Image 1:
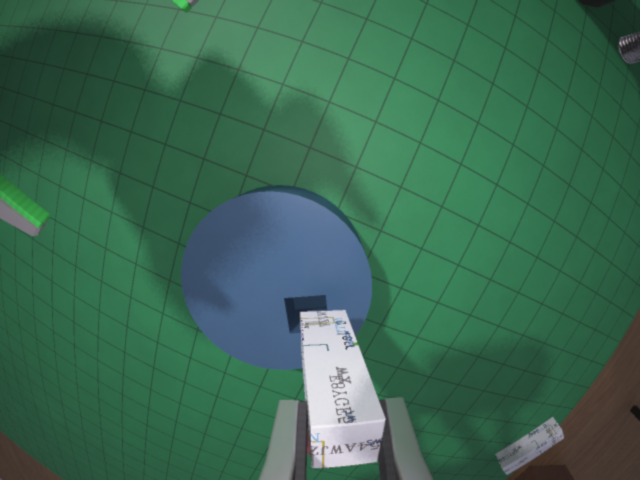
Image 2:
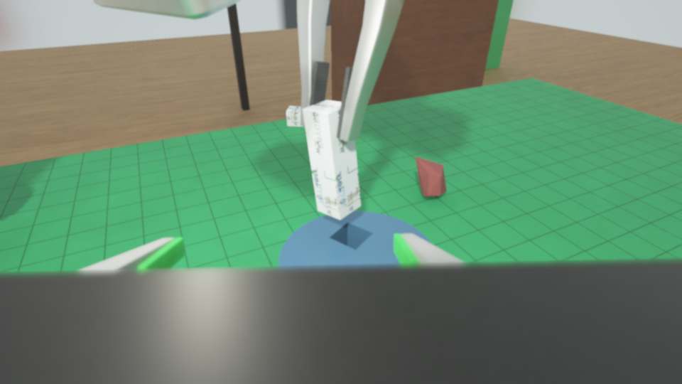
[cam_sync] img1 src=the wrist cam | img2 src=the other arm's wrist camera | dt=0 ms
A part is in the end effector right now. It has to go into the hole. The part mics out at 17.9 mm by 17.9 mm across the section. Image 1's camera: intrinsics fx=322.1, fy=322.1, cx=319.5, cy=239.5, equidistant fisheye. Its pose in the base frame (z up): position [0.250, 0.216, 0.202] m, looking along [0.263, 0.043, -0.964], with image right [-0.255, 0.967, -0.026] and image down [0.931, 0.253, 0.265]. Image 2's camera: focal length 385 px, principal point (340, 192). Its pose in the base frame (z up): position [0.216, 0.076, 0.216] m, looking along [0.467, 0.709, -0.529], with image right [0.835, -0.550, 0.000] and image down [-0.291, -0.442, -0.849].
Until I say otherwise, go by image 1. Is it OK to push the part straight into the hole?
No. Swing the part's rear end 7° left, pivoting on its tip. Roll it 6° counterclockwise, as seen from its rear end. Move the part 7.2 mm left and 3.0 mm to the far side. Then slide it straight in.

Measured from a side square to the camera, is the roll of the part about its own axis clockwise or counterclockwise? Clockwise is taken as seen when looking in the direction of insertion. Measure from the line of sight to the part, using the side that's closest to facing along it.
Clockwise
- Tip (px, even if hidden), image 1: (322, 330)
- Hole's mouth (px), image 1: (307, 314)
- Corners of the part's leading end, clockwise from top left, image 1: (301, 312), (344, 310), (342, 346), (302, 348)
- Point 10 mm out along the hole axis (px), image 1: (305, 325)
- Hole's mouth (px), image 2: (351, 235)
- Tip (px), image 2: (339, 208)
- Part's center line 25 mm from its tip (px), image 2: (334, 170)
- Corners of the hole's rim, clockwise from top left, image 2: (329, 237), (347, 222), (373, 233), (355, 249)
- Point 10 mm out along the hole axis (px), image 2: (351, 222)
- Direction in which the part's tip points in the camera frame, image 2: [0.10, 0.88, 0.47]
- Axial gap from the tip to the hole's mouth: 17.1 mm
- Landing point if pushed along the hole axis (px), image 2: (339, 232)
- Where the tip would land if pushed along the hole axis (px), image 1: (323, 310)

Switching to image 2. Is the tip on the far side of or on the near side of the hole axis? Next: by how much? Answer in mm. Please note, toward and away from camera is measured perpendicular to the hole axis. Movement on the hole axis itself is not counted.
3.1 mm to the far side

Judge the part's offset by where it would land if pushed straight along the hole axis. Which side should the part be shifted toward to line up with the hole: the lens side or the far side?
the lens side
